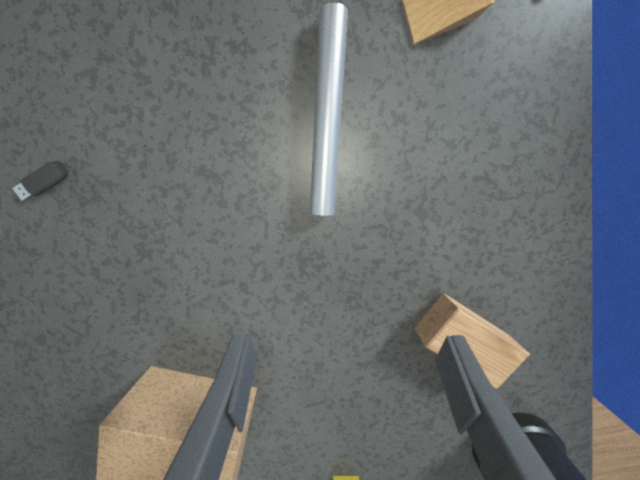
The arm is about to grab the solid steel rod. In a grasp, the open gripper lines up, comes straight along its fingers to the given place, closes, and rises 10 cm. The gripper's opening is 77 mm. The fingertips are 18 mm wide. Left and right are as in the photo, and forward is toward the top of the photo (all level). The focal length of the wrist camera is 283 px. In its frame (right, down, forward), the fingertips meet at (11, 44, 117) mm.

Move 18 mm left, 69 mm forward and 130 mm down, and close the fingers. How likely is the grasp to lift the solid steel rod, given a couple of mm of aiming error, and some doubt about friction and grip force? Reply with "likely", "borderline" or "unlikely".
borderline

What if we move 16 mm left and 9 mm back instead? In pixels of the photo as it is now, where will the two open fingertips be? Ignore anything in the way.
(217, 366) and (399, 366)

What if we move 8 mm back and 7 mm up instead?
(250, 375) and (445, 376)

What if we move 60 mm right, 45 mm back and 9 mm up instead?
(396, 455) and (581, 456)
